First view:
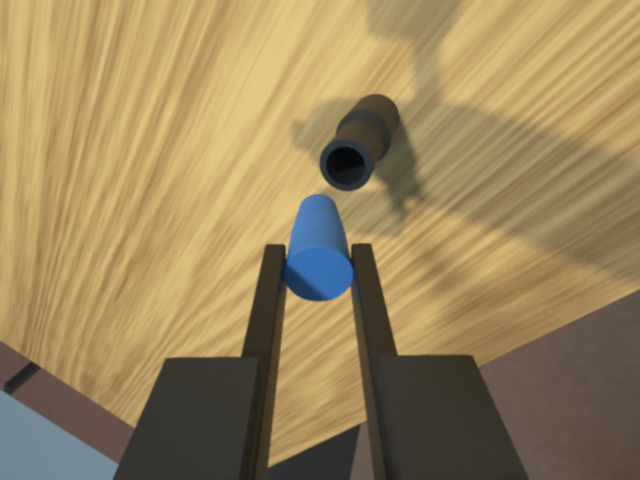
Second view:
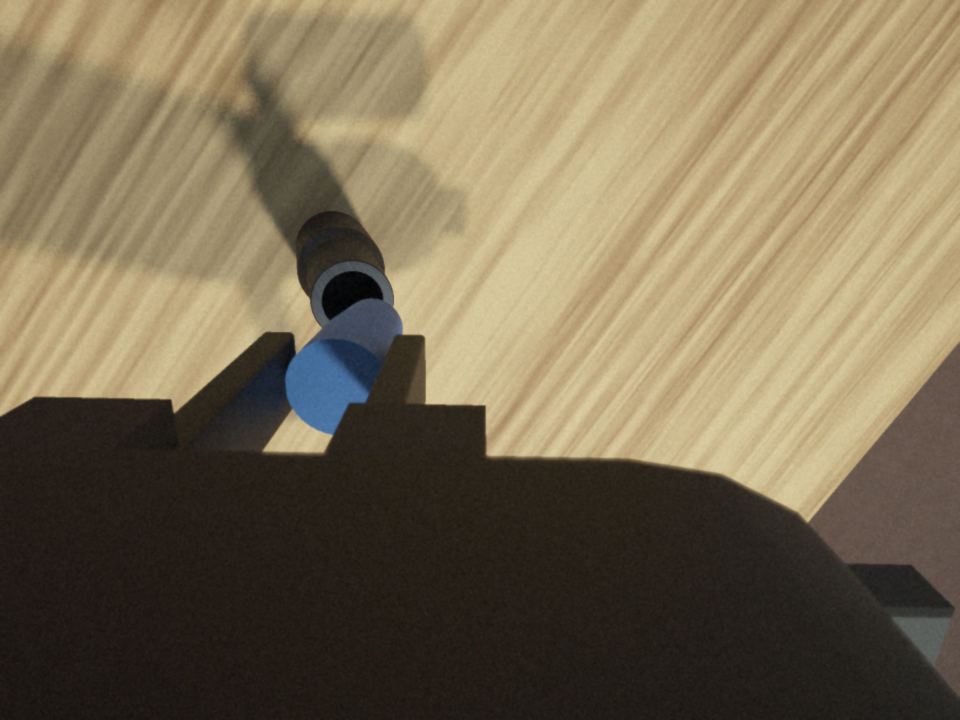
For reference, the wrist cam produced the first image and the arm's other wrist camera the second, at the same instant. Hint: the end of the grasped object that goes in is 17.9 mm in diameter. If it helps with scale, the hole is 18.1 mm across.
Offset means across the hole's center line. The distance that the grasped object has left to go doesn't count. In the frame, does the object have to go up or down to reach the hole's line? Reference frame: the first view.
It has to go up in the frame.
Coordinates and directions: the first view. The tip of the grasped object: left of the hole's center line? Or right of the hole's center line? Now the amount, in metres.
0.001 m left
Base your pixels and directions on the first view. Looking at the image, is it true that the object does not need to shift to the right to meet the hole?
No
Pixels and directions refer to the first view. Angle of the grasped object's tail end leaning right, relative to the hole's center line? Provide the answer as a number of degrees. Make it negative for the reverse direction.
17
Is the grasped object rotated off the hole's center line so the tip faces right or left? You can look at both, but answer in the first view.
left
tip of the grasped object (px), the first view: (318, 211)
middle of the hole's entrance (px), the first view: (345, 166)
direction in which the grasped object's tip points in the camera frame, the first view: [-0.01, -0.54, 0.84]
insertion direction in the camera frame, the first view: [0.28, -0.51, 0.81]
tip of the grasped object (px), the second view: (373, 327)
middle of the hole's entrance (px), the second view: (353, 301)
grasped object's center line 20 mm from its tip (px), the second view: (357, 355)
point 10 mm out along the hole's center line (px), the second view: (356, 310)
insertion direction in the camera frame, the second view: [-0.28, -0.34, 0.90]
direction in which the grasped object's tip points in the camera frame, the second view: [0.01, -0.34, 0.94]
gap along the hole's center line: 0.038 m
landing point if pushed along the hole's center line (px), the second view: (357, 289)
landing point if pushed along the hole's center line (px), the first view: (341, 173)
